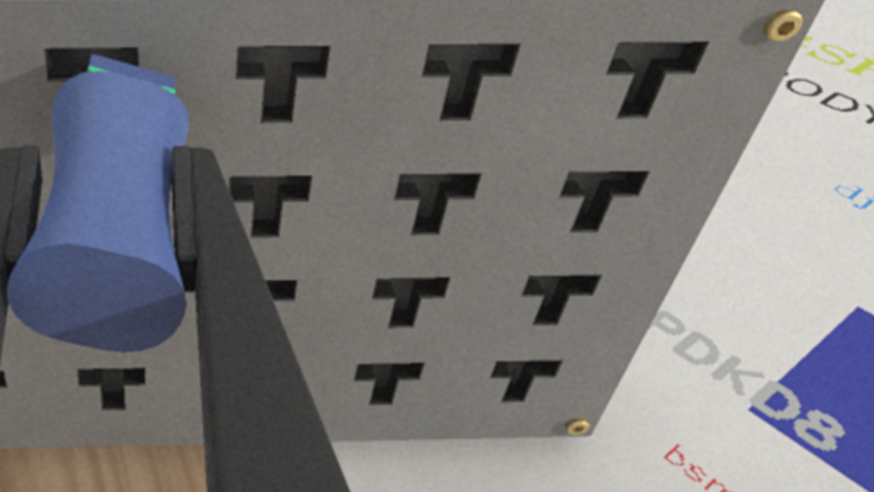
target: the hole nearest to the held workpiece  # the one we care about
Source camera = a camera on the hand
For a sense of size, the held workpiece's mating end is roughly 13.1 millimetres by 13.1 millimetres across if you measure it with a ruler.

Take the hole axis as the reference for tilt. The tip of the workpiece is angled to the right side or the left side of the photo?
It is angled to the right side.
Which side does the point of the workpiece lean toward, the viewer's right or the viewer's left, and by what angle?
The viewer's right, 3°
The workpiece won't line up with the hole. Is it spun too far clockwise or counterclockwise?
It's spun 17° too far clockwise.
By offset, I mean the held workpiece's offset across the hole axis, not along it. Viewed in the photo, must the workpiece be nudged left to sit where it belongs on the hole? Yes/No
Yes
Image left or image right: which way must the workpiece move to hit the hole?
Image left
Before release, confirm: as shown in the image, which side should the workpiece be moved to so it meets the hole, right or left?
Left
